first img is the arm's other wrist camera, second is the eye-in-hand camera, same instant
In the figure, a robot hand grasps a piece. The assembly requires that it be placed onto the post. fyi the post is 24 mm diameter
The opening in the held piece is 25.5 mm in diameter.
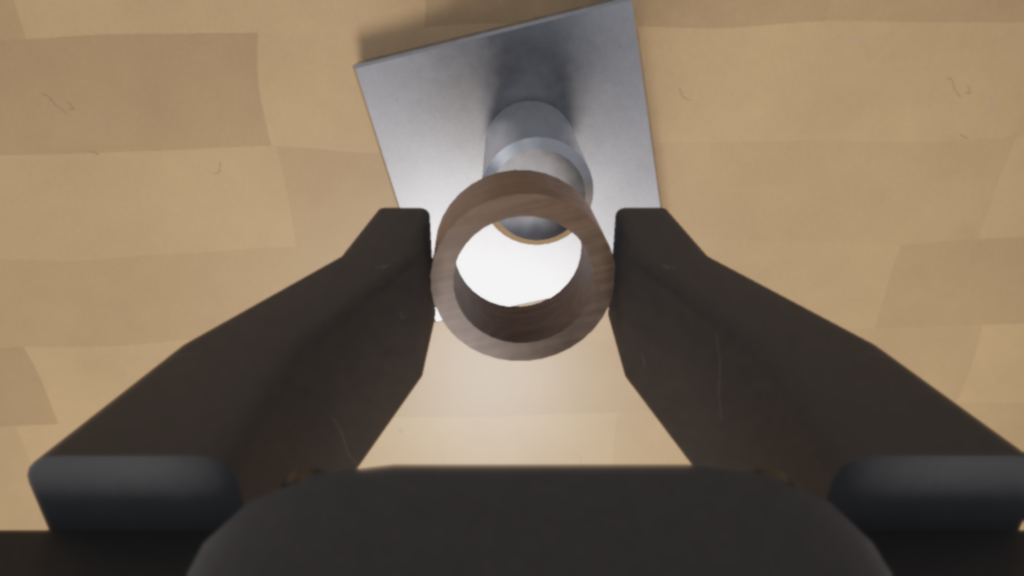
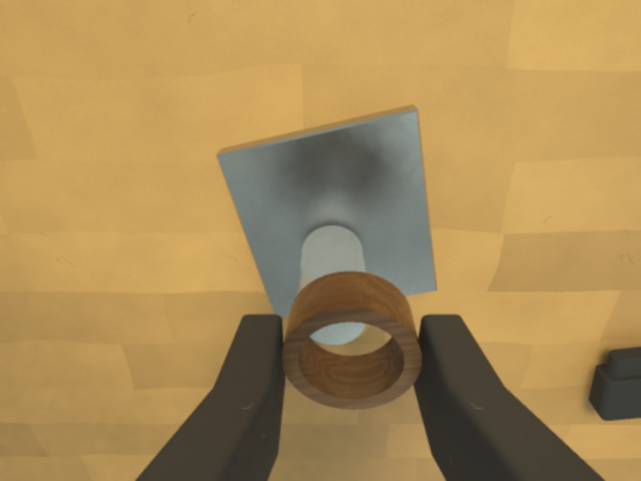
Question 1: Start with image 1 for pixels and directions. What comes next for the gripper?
Swing the piece's tail end 2° left, pivoting on its leading end. Move the piece 5.2 mm right and 7.6 mm to the near side. Then guide it straight on.
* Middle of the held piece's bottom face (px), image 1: [518, 250]
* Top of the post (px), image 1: [537, 196]
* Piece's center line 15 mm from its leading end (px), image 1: [523, 282]
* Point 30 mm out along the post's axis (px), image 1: [546, 252]
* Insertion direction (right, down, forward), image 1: [-0.01, -0.44, 0.90]
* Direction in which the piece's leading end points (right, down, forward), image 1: [-0.06, -0.44, 0.90]
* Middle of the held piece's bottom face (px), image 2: [350, 321]
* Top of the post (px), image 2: [333, 320]
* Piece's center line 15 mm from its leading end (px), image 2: [350, 362]
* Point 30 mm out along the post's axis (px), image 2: [335, 402]
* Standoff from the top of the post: 10.0 mm
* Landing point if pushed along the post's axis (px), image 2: [348, 299]
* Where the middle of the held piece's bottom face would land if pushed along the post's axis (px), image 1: [517, 232]
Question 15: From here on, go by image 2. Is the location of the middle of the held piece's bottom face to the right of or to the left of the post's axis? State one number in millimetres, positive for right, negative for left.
4.8
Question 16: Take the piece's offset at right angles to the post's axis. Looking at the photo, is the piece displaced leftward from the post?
No
